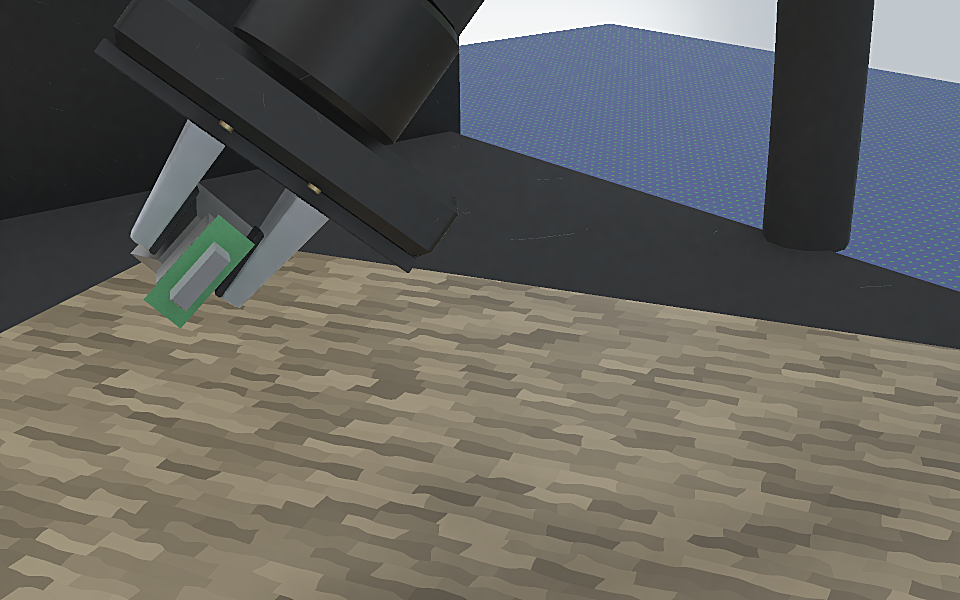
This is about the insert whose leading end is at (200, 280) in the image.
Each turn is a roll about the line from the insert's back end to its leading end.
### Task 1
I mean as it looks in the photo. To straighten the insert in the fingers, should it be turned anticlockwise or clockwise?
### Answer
anticlockwise

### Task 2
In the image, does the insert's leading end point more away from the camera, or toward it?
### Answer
toward

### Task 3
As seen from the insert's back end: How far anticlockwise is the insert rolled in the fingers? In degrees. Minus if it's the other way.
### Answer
6
